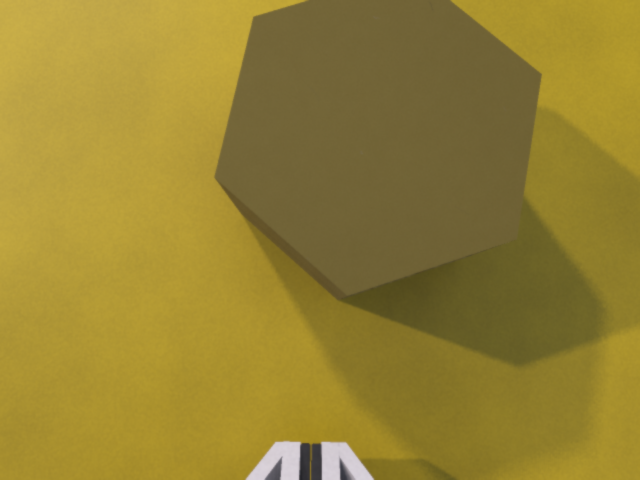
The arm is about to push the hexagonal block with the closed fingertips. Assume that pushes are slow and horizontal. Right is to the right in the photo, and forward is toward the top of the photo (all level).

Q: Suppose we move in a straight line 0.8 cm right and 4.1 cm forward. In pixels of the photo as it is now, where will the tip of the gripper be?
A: (349, 253)

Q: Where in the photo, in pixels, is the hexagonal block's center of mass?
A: (370, 154)

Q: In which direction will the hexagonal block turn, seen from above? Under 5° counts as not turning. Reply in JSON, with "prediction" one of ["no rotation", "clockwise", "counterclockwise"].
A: {"prediction": "no rotation"}

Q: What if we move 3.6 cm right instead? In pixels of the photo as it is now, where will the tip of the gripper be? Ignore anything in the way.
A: (489, 453)

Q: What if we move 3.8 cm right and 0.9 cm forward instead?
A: (498, 408)

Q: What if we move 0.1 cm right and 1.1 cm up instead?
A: (315, 470)

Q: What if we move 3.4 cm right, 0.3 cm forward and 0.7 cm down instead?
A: (468, 427)
